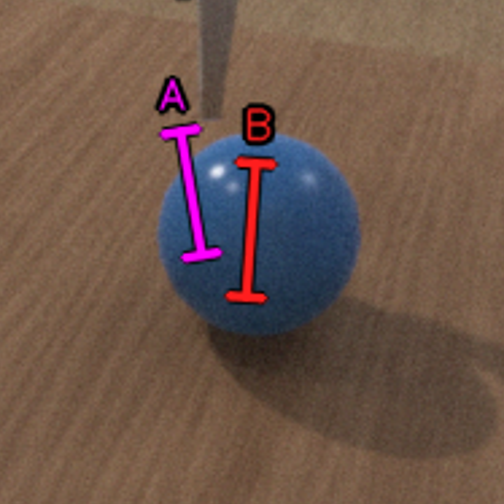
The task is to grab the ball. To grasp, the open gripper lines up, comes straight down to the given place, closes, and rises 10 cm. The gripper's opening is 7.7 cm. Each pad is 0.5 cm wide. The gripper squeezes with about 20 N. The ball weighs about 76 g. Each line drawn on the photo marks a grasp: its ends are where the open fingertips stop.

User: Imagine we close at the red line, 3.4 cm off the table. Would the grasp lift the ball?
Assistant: Yes
